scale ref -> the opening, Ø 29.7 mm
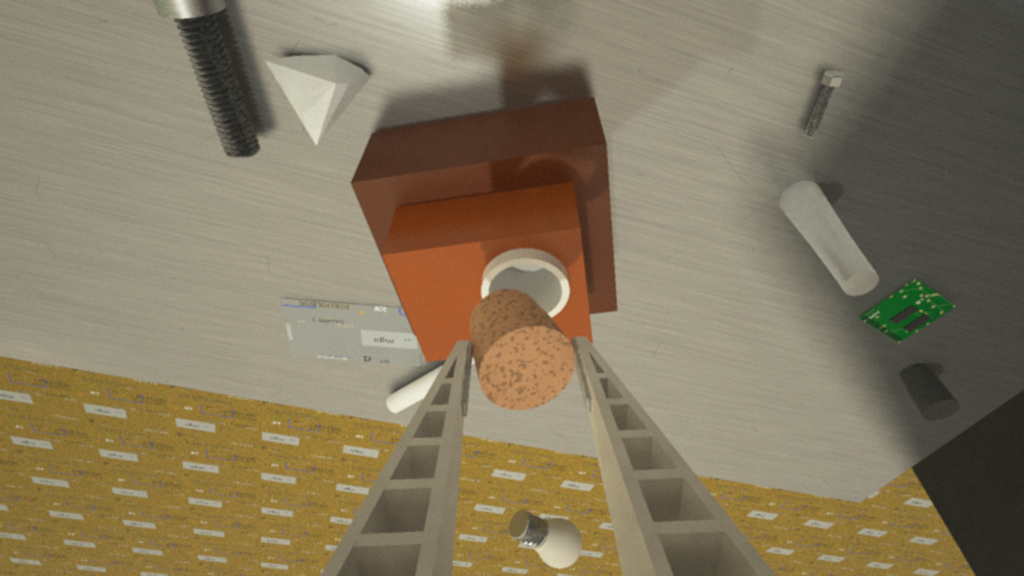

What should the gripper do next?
Tilt the held bung's tail end 15° left and 14° away from the camera, pivoting on its leading end. Shift the held bung 7.8 mm right and 10.6 mm away from the camera. Then slide it straight in.
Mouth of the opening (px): x=525, y=292
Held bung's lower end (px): x=504, y=320
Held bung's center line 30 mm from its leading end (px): x=527, y=368
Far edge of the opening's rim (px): x=524, y=319
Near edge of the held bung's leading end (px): x=502, y=289
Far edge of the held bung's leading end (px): x=507, y=349
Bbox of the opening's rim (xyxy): [488, 264, 562, 319]
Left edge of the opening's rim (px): x=488, y=293
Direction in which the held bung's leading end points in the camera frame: [-0.26, -0.44, 0.86]
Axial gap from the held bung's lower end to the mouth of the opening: 26.1 mm
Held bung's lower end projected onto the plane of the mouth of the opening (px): x=505, y=272
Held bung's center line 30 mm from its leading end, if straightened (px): x=503, y=388
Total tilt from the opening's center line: 20°
